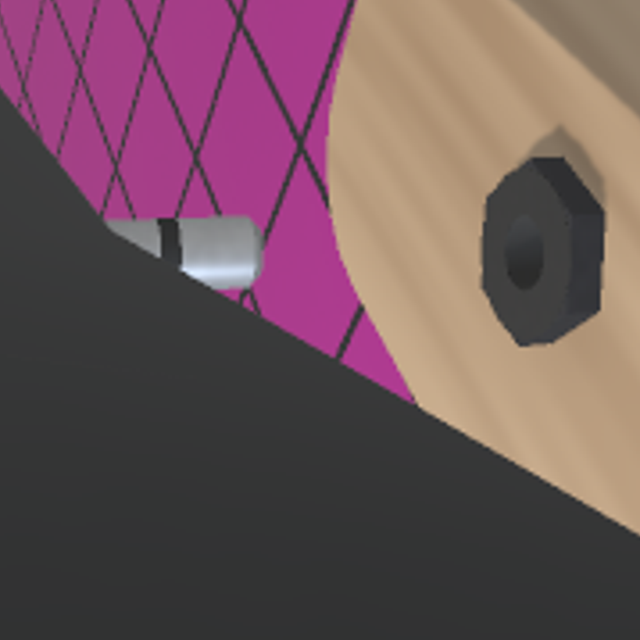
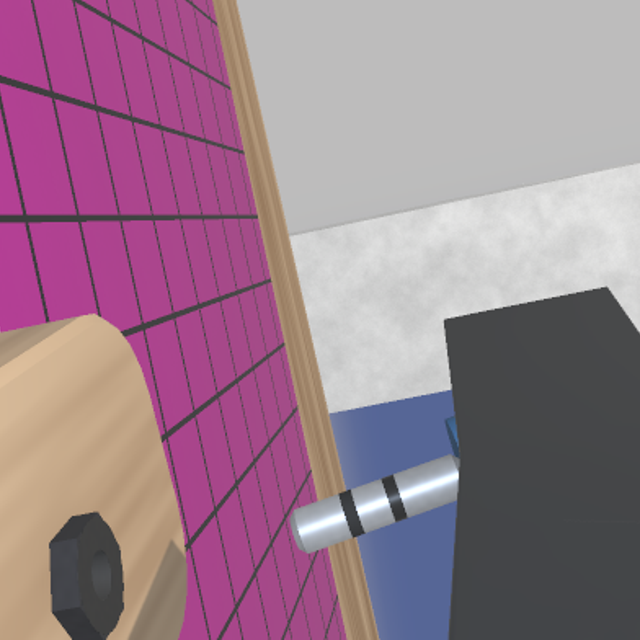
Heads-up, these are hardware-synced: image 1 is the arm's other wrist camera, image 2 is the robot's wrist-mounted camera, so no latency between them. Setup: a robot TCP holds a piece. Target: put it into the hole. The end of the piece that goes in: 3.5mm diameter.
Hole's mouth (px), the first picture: (524,253)
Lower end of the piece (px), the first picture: (257,251)
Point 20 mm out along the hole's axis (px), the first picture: (175,276)
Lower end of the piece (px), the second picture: (294,533)
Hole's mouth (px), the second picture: (101,575)
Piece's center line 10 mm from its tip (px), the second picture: (416,490)
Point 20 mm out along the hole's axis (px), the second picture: (353,527)
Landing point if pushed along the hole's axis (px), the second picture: (107,569)
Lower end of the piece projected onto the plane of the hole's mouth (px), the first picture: (515,235)

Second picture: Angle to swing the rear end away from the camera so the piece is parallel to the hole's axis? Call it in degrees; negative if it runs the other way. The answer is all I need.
-6

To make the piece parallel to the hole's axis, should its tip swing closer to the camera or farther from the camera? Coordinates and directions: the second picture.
Farther

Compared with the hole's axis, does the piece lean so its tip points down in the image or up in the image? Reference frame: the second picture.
Down

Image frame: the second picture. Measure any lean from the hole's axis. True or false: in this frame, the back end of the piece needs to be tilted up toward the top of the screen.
False

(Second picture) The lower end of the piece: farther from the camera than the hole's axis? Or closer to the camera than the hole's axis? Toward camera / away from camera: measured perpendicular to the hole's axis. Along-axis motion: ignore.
Farther

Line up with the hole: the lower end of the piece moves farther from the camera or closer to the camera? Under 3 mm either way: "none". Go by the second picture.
none

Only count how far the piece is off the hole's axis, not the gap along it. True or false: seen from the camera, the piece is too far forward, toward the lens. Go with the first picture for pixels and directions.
False
